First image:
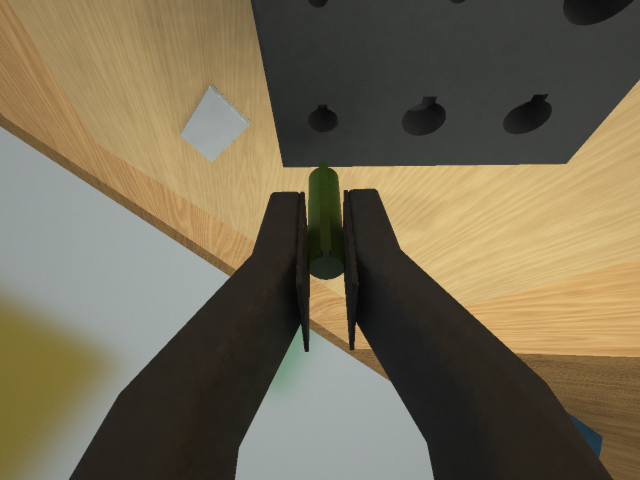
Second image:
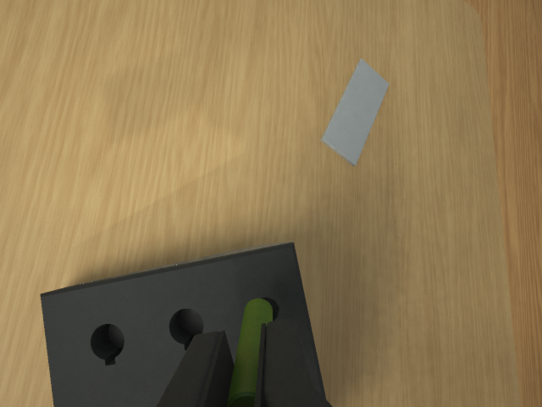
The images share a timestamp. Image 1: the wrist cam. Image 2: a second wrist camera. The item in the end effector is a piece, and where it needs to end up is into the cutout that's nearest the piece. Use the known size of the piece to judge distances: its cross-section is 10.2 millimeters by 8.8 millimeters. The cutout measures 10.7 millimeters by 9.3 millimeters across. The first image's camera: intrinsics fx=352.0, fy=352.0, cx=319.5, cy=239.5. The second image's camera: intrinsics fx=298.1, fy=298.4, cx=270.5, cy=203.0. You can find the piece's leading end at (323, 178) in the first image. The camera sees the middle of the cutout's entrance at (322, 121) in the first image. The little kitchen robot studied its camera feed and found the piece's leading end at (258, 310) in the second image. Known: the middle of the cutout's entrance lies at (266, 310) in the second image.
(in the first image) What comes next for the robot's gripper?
Swing the piece's tail end 18° away from the camera, pivoting on its tip. Shift the piece 0.5 mm left and 5.0 mm towards the camera. Then guide it straight in.
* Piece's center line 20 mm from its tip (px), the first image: (325, 223)
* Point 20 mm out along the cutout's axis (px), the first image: (321, 173)
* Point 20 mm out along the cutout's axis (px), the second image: (262, 328)
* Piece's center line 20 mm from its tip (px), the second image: (253, 356)
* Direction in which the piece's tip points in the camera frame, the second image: [0.02, -0.22, 0.98]
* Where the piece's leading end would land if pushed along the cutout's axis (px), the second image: (262, 297)
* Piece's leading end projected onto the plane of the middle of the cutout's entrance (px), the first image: (324, 133)

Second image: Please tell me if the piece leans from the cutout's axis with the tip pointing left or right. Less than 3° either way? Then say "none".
none

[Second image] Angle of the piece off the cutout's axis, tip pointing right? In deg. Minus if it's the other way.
-1
